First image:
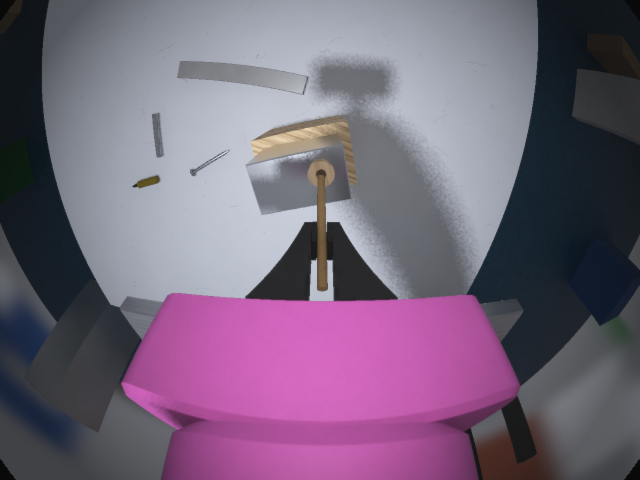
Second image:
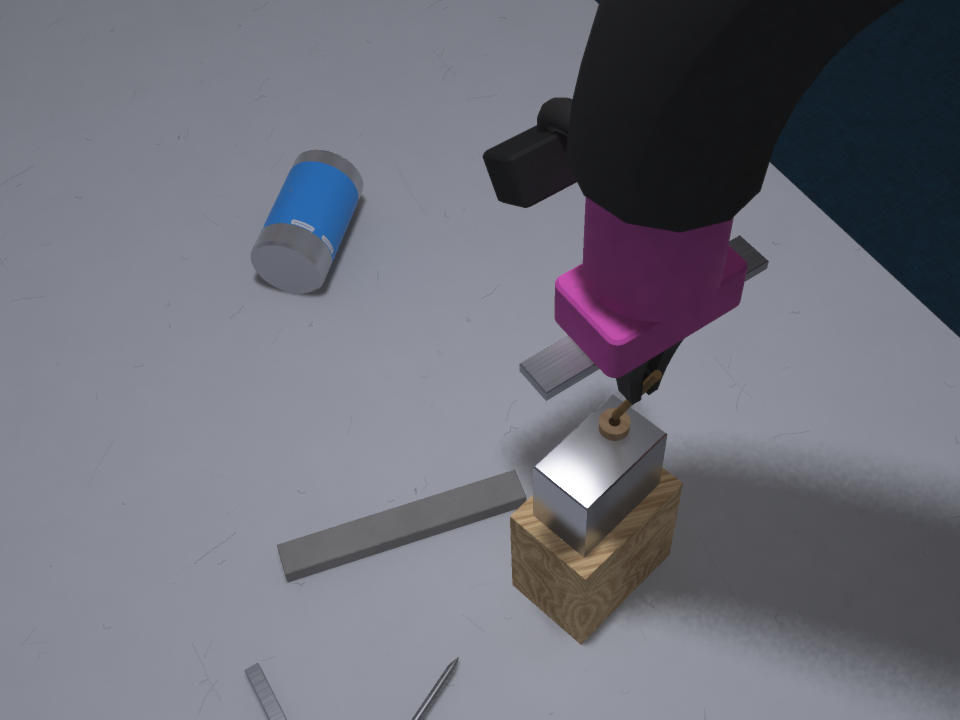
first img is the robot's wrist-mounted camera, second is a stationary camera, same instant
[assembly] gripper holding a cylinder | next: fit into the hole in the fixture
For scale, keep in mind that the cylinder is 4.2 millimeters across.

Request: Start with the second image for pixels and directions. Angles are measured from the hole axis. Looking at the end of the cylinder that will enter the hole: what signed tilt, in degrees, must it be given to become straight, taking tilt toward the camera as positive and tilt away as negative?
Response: 15°
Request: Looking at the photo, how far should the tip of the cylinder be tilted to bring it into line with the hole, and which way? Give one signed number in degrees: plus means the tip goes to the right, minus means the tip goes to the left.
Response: 15°
